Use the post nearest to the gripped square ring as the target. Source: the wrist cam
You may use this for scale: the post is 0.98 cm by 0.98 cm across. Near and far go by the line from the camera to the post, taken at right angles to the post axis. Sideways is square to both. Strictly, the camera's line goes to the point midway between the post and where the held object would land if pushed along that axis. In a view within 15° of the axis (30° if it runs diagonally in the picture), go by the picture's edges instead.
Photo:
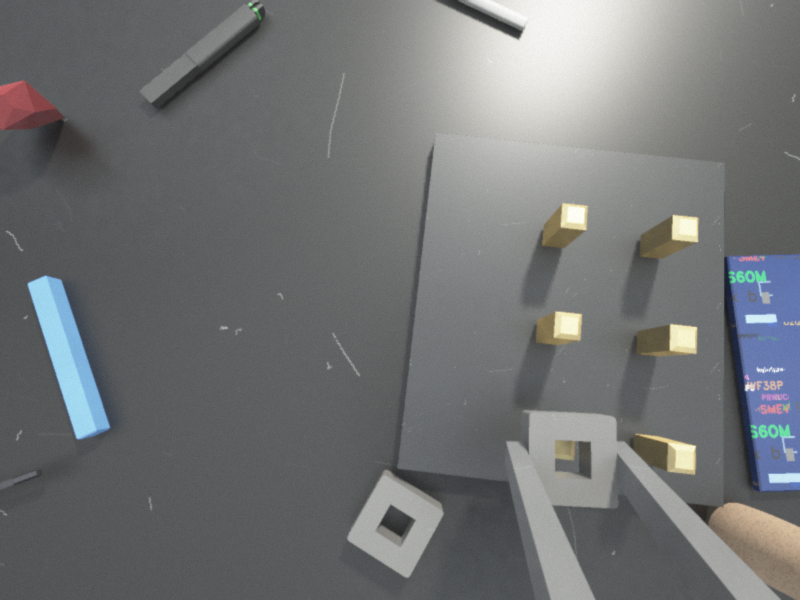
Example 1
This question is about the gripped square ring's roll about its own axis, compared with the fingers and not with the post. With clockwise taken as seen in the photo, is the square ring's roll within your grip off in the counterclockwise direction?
No
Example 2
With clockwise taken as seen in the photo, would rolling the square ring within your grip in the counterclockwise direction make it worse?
No
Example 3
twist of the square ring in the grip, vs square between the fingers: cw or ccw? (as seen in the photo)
cw
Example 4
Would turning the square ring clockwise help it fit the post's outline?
Yes.
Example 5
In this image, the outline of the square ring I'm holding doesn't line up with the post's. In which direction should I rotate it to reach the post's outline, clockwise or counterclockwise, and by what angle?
Clockwise, 3.6°.
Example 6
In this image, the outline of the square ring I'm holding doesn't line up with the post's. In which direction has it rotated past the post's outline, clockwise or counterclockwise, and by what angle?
Counterclockwise, 3.6°.
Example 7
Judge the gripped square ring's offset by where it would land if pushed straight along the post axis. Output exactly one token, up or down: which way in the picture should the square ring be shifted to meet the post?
up
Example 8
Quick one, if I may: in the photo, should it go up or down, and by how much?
Up, 2.8 mm
